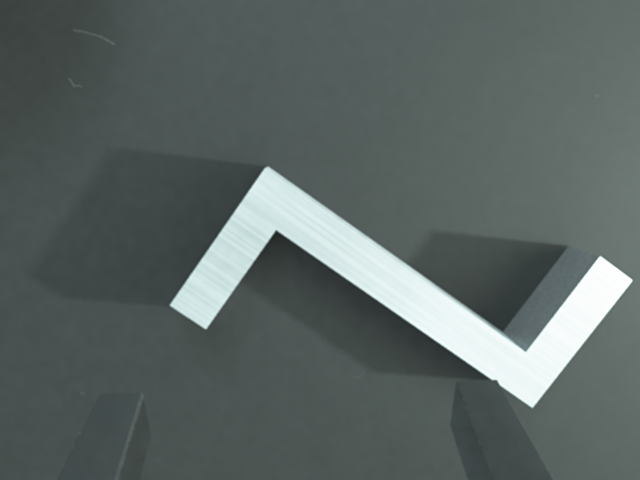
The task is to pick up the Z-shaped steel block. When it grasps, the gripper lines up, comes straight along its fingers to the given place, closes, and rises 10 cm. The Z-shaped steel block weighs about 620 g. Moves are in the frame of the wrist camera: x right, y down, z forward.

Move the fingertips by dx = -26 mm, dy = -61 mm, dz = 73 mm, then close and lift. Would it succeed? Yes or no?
No

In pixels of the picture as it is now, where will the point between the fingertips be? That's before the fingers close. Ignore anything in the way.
[230, 167]

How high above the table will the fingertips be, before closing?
24 mm

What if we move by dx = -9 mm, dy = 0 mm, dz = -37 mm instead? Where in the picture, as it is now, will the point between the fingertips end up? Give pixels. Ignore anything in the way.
[234, 478]

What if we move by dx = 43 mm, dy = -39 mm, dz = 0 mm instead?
[499, 230]
